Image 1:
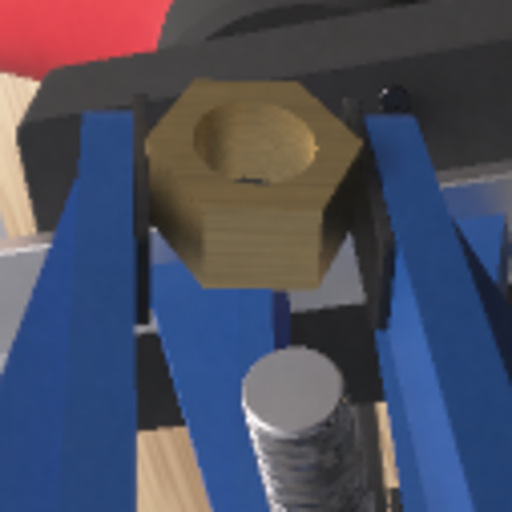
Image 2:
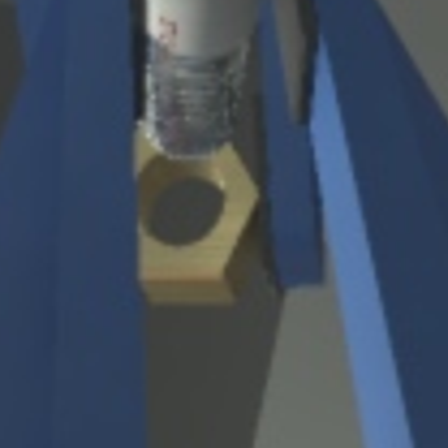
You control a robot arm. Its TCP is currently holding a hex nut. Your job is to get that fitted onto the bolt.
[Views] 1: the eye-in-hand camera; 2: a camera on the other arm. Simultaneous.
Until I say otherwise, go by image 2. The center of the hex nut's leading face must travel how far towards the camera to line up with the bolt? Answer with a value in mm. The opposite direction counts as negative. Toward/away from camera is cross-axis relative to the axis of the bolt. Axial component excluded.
0.1

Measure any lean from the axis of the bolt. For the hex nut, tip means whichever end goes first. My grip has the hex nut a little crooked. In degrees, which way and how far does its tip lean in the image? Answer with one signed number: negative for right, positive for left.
13°

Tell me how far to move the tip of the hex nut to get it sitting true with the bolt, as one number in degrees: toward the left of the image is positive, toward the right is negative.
-13°

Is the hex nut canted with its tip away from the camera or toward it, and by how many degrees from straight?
Tip toward the camera, 4°

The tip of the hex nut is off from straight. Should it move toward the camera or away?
away

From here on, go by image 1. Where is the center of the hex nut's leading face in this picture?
(250, 219)

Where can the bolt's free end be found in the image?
(292, 387)

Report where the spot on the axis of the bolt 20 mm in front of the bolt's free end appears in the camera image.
(248, 214)

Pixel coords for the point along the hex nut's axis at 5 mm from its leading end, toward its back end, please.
(252, 173)

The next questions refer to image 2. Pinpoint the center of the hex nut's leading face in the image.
(178, 195)

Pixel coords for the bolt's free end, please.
(186, 113)

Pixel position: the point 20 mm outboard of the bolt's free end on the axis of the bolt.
(178, 198)

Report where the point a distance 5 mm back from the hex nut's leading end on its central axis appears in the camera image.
(187, 213)

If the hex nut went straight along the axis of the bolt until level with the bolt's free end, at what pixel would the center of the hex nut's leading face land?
(187, 112)

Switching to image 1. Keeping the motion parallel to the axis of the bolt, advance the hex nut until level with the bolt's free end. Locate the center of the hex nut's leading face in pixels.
(292, 388)

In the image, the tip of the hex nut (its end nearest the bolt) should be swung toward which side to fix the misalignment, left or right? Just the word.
right

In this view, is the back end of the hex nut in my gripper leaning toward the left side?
No
